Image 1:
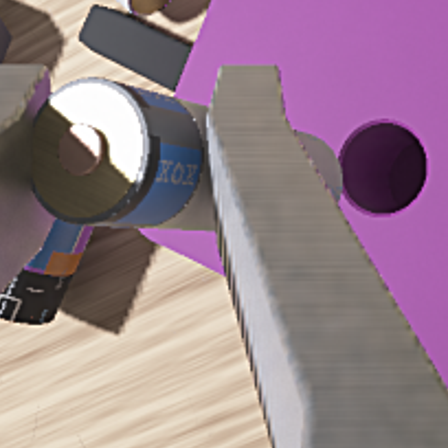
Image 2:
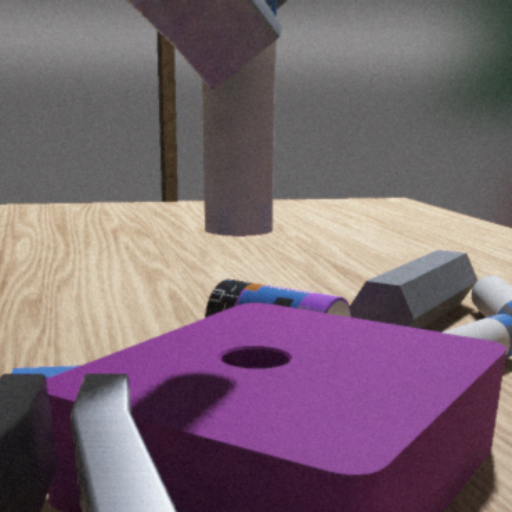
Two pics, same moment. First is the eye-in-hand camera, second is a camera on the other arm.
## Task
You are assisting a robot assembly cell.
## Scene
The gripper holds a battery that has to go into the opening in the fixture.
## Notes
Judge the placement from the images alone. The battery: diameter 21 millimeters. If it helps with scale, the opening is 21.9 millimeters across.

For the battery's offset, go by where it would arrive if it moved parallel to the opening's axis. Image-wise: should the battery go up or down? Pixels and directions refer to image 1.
Up
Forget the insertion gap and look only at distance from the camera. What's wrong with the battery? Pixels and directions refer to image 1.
Too far from the camera.
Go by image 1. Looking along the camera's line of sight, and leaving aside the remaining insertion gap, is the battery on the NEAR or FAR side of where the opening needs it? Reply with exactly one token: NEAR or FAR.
FAR
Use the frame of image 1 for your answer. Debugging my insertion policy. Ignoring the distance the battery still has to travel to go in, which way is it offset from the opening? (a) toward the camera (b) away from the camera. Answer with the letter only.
b
